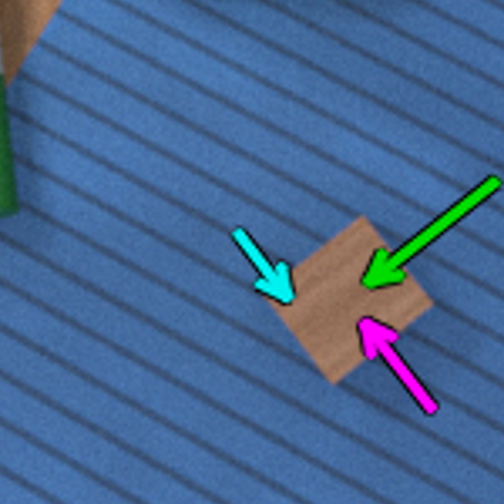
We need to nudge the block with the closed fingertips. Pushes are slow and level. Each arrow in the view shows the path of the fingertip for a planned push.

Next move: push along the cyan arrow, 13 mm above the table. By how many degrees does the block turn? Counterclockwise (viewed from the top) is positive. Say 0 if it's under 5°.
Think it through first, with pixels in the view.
The push goes from [238, 233] to [287, 296].
In the view, it goes mostly down.
The center of mass is at [347, 300].
The push's line passes left of the center of mass.
Pushing down, left of the center of mass, turns it counterclockwise.
Answer: 22
